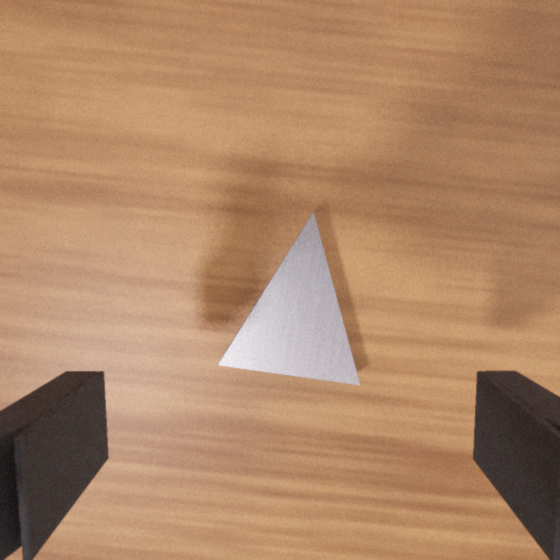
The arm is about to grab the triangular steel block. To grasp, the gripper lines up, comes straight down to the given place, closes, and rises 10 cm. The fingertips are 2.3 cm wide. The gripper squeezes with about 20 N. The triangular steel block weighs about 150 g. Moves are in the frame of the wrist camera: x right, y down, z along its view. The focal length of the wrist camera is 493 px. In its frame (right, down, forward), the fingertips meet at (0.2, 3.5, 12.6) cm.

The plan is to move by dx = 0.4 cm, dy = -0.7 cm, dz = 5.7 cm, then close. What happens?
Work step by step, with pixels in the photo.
Open fingertips: (170, 354) and (423, 354)
Their height above the table: 0.5 cm
Way in: clear.
The fingers overlap it by 0.7 cm from their tips.
Width at the pads: 5.0 cm
Once gripped, the pads press on it head-on.
Weight: about 150 g
Center of mass: (296, 318), 1.3 cm horizontally from the middle of where it's gripped
The pads can hold that.
Answer: It's held firmly, and lifts cleanly.

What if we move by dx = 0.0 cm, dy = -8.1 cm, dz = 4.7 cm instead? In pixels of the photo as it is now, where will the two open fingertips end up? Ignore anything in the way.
(154, 149) and (420, 147)

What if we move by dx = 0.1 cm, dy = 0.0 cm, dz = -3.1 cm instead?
(54, 458) and (540, 459)

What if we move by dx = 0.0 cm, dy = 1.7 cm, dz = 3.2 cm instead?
(141, 439) and (434, 440)

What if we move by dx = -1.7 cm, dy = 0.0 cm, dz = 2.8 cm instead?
(85, 390) and (384, 390)

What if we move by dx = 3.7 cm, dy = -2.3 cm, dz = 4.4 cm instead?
(258, 313) and (531, 312)

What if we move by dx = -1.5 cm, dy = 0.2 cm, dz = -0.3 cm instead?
(45, 426) and (420, 426)

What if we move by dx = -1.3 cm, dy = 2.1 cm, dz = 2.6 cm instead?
(92, 459) and (397, 460)
